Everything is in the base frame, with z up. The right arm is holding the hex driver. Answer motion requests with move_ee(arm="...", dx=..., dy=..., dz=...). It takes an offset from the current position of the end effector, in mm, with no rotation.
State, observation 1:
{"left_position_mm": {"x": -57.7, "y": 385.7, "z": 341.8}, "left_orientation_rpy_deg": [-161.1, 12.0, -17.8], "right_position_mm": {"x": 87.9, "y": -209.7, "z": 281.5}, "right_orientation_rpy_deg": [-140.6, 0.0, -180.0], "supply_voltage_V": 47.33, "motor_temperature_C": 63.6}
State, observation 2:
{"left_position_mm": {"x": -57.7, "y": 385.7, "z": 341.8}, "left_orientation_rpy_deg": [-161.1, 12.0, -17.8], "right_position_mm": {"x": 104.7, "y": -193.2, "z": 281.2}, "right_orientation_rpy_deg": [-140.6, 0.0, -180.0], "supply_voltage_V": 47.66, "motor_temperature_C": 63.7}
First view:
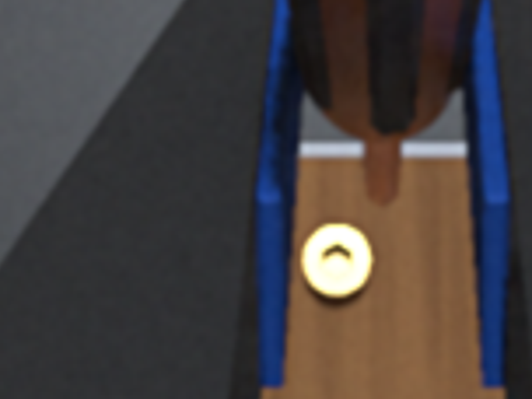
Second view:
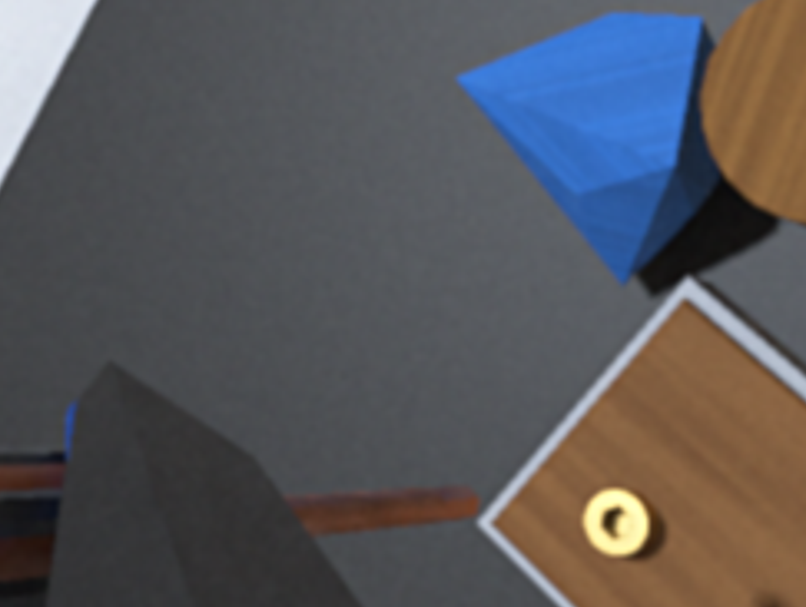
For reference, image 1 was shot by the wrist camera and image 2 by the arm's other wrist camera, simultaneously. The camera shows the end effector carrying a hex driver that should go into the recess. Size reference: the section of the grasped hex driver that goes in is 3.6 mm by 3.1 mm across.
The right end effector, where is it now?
{"x": 104.7, "y": -193.2, "z": 281.2}
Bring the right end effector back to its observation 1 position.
move_ee(arm="right", dx=-16.8, dy=-16.5, dz=0.3)
